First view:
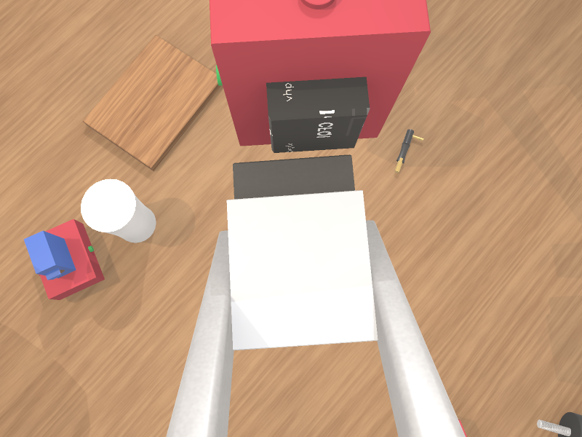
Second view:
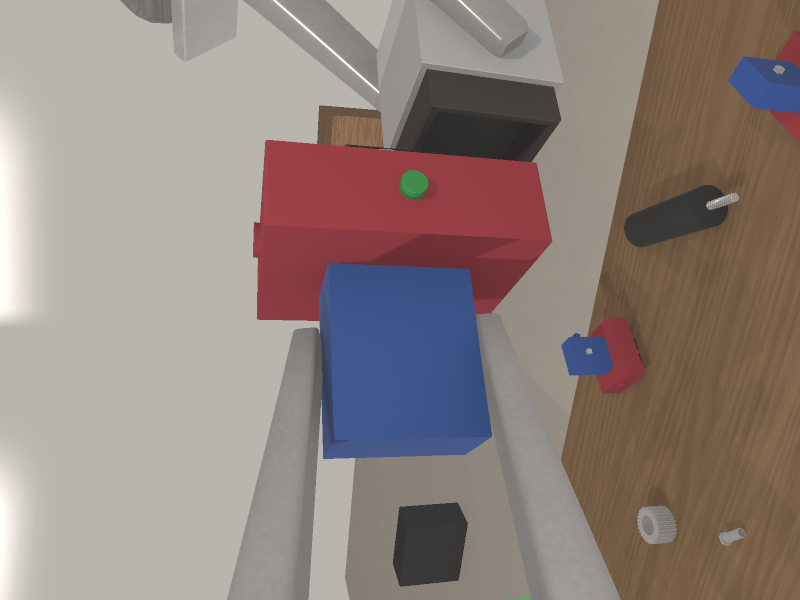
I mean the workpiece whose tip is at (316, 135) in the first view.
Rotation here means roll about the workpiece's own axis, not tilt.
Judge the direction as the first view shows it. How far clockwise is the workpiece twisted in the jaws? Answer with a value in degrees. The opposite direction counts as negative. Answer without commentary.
-15
